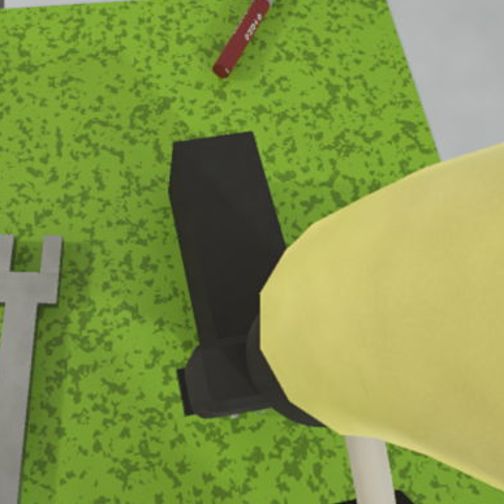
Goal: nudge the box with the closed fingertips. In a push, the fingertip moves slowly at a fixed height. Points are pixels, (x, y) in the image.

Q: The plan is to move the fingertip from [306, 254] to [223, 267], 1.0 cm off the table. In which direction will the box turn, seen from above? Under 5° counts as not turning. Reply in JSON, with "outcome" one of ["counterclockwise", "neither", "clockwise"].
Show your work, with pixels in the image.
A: In the image, it goes mostly left.
The center of mass is at [228, 253]. Projected to the push's height, it's at [223, 266].
The push's line passes through the center of mass.
Pushing left, through the center of mass, slides it with almost no turn.
Answer: {"outcome": "neither"}
